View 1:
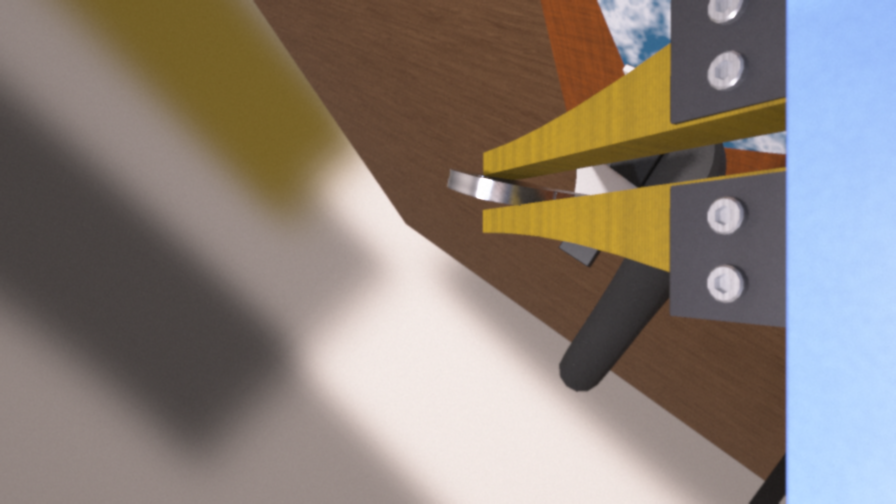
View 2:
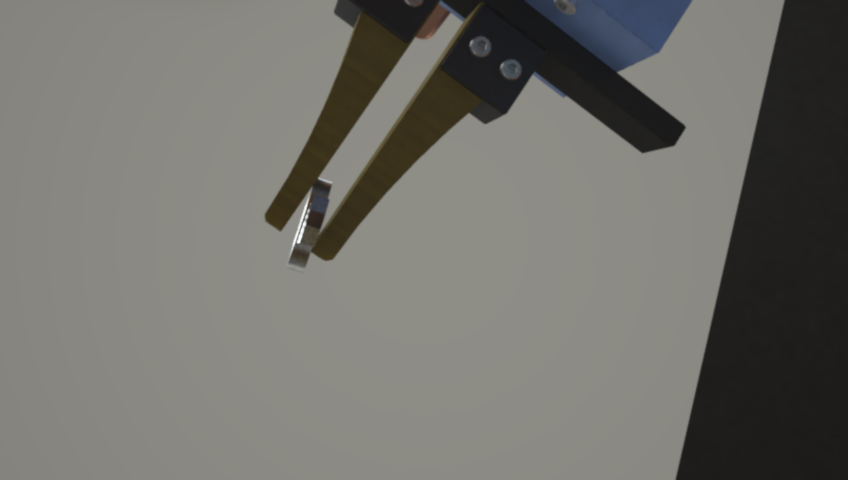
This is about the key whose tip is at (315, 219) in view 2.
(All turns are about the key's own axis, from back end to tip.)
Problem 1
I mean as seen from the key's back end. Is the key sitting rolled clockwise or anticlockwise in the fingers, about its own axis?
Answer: Clockwise
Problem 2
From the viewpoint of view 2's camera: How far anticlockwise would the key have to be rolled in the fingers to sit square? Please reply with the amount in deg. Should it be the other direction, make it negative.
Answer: -16.4
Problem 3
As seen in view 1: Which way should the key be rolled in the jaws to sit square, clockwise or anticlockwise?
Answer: Anticlockwise
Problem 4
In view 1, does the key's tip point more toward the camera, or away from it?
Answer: Away
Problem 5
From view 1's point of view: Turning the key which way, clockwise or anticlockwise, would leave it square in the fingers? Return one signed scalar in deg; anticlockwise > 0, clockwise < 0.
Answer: +16.4
